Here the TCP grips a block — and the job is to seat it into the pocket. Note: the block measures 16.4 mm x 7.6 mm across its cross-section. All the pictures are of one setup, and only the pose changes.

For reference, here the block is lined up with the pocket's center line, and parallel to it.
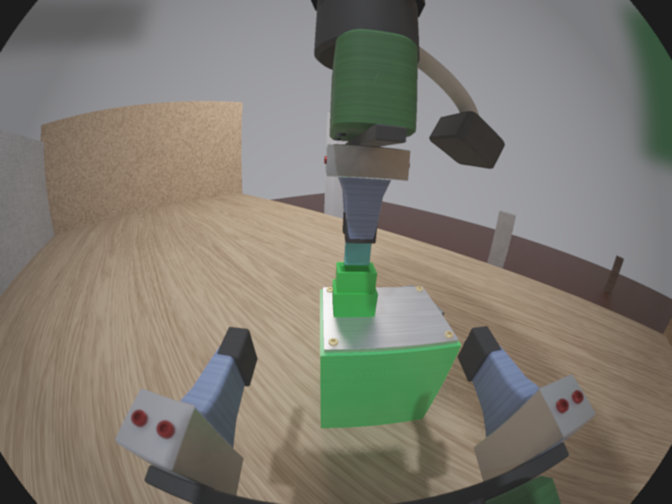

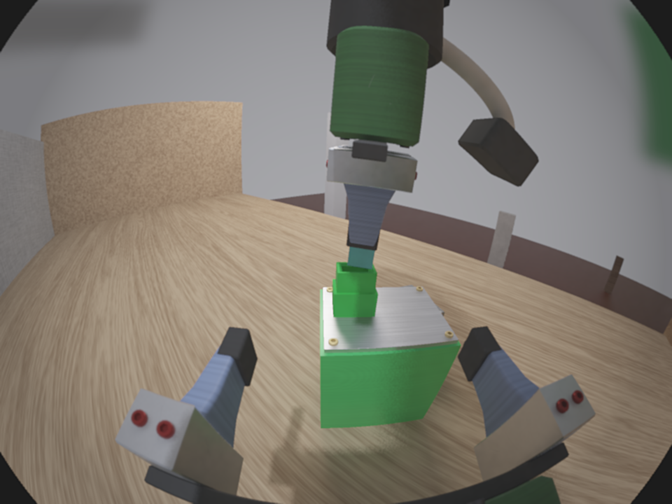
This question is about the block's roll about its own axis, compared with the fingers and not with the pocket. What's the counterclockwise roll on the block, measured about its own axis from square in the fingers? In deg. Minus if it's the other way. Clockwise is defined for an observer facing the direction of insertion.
0
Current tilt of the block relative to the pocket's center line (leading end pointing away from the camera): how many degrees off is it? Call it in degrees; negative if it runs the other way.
6

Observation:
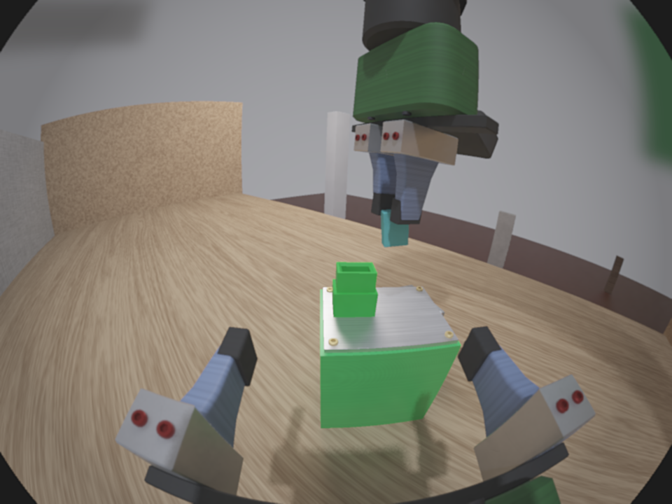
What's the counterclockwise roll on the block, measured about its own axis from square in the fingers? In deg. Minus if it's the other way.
-22
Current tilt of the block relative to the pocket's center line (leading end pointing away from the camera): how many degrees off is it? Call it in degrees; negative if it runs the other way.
2

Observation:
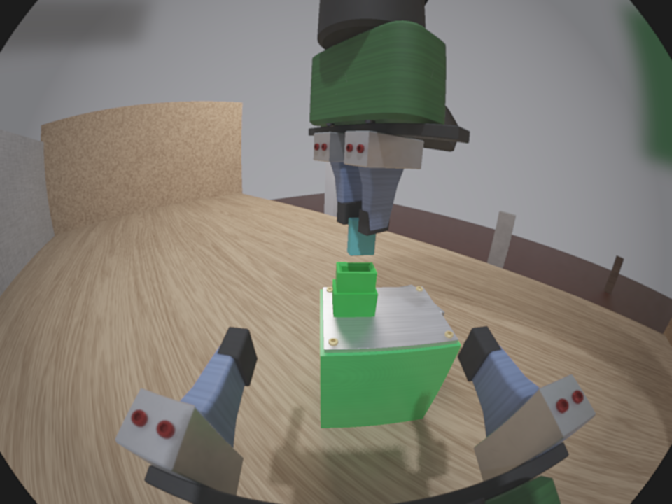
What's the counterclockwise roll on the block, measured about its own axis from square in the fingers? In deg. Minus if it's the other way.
-25
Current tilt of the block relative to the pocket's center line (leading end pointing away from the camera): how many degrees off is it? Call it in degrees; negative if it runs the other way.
-4

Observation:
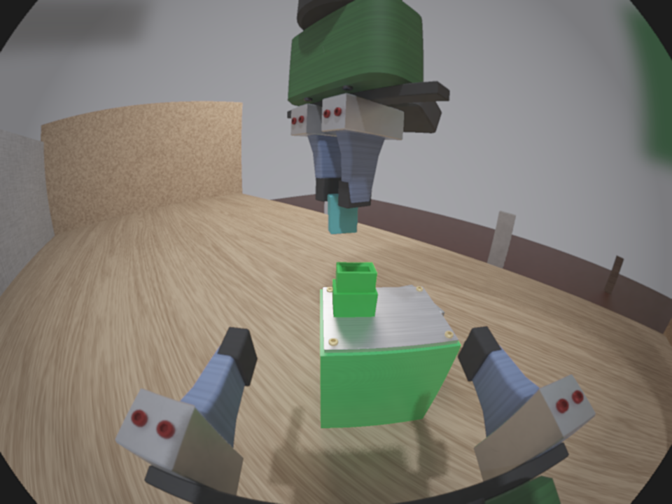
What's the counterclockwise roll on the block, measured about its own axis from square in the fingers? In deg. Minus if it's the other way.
-26
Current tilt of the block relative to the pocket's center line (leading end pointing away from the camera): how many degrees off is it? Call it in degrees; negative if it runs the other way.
0

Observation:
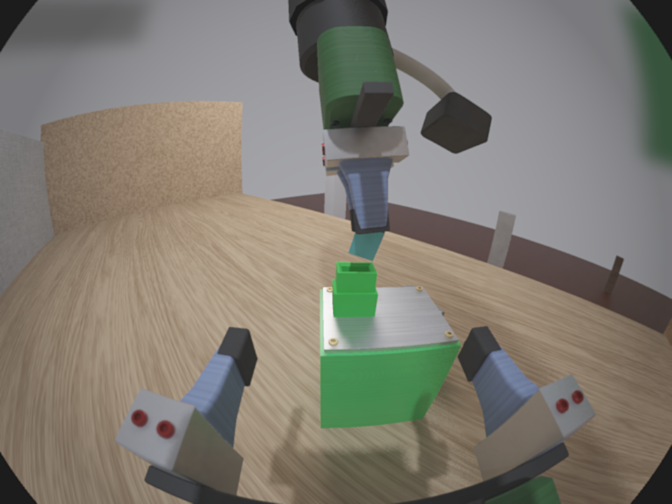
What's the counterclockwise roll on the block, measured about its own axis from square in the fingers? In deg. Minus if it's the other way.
-9
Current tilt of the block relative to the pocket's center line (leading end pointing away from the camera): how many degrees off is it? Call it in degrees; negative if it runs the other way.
17

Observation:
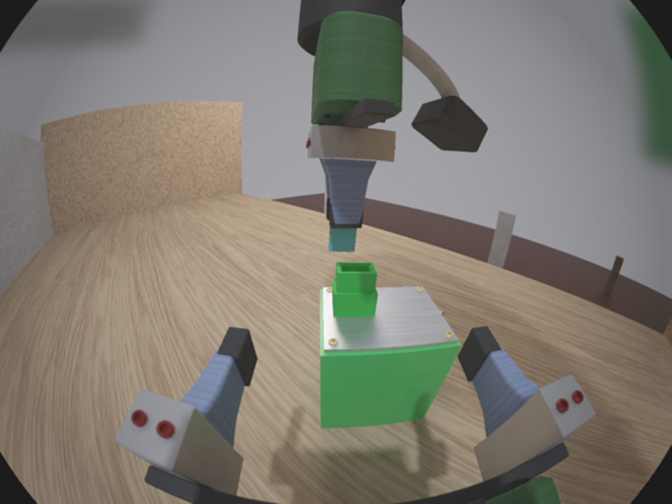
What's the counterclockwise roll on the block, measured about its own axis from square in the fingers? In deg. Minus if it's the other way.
-4
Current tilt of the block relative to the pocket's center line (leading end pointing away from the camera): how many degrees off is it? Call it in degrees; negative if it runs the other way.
0

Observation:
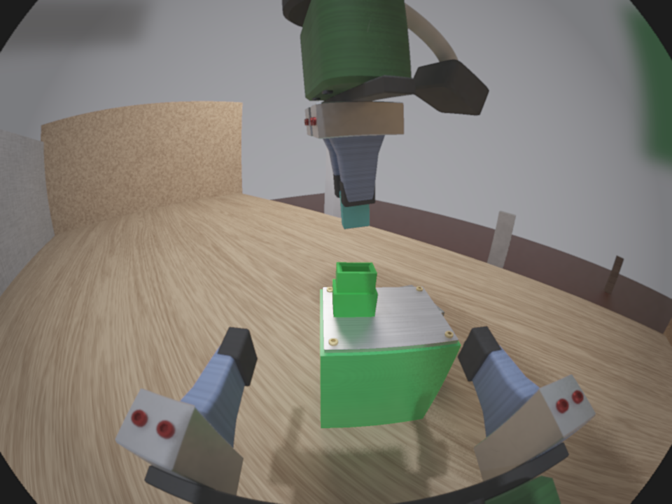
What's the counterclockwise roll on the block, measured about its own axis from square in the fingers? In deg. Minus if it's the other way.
-4
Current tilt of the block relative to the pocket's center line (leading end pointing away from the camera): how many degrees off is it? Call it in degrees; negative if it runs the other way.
10
